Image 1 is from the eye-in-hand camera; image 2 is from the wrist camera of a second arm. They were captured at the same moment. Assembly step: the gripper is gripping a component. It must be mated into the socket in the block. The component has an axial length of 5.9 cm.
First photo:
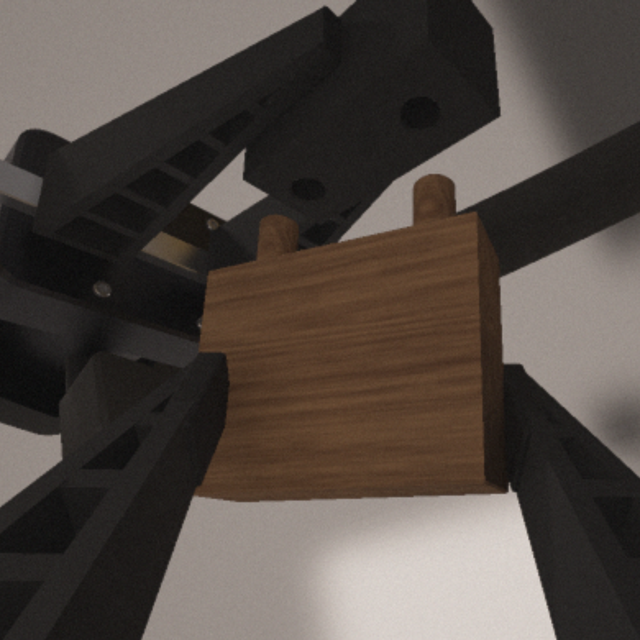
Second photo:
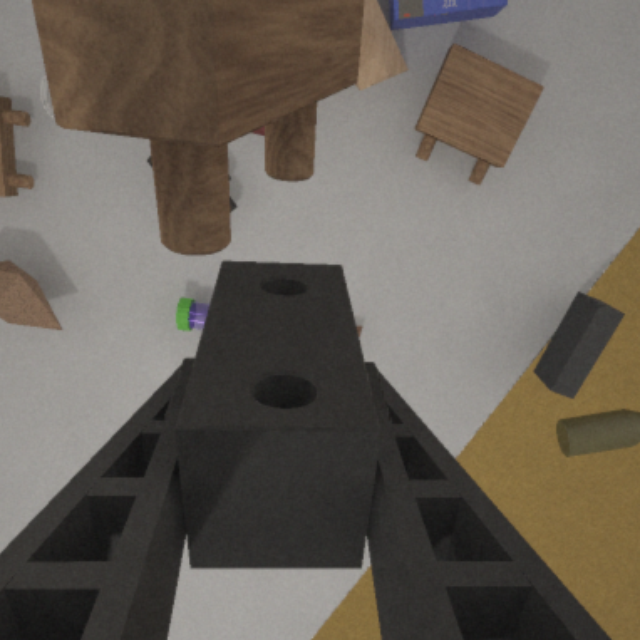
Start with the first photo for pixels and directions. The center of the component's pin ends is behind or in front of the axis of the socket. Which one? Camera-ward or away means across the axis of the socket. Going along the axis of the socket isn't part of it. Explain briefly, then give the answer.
The first photo: leading end at (352, 205), socket at (359, 156)
The second photo: leading end at (251, 204), socket at (285, 328)
Let g be the gap along the axis, d the offset away from the first photo's camera, and s the offset to the right in the first photo
s ≈ -1.4 mm
In the first photo it looks 9.5 mm out along the axis: 0.75 g + 0.66 d = 9.5
In the second photo it looks 17.9 mm out along the axis: 0.9 g - 0.31 d + 0.31 s = 17.9
Solving: g = 18.2 mm, d = -6.3 mm
=> in front

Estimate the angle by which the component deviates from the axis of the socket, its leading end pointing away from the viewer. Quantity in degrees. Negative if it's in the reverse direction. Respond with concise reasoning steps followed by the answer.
Leading end at (352, 205)
50 mm back along its center line: (342, 442)
If it were straight, that would be at (349, 440)
The difference has a component of 1.8 px away from the viewer
At about 1.23 px/mm, that's 1.8 / 1.23 = 1.5 mm
Its rear end leans asin(1.5 / 50) = 2° that way, so its leading end points toward the viewer
=> -2

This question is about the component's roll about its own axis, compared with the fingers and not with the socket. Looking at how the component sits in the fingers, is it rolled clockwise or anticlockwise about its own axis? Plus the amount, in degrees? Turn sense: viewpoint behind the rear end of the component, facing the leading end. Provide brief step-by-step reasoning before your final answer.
Across its leading end, its midline runs from (264, 227) to (453, 180)
Square in the fingers, that would run from (244, 199) to (457, 212)
So it's rolled about 27° anticlockwise
=> anticlockwise, 27 degrees

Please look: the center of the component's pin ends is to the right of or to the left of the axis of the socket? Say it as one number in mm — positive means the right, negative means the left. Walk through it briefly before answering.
Leading end at (352, 205), socket at (359, 156)
Gap along the axis ≈ 18.2 mm
Pushed straight in, it lands at (353, 135)
Its miss has a component of 6.4 px to the left
Scale that way ≈ 4.49 px/mm
Offset = 6.4 / 4.49 = 1.4 mm
=> -1.4

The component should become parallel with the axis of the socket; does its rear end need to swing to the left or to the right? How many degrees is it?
right, 1 degree

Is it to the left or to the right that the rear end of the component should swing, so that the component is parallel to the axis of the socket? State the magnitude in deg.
right, 1 degree

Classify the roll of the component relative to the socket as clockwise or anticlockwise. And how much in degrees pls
clockwise, 18 degrees

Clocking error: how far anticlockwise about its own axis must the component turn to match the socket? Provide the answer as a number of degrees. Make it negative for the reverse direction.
18

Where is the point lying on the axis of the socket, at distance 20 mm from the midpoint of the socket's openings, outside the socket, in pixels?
(359, 231)

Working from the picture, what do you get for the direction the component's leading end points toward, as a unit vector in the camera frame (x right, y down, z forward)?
[0.01, -0.96, 0.28]

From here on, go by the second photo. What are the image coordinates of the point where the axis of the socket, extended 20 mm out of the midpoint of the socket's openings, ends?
(288, 199)

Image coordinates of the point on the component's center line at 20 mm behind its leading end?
(248, 42)

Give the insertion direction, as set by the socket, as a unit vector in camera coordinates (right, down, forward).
[-0.05, 0.83, 0.55]

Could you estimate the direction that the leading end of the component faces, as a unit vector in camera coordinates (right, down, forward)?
[-0.06, 0.81, 0.59]

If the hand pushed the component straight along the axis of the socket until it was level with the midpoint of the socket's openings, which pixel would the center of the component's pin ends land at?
(252, 317)
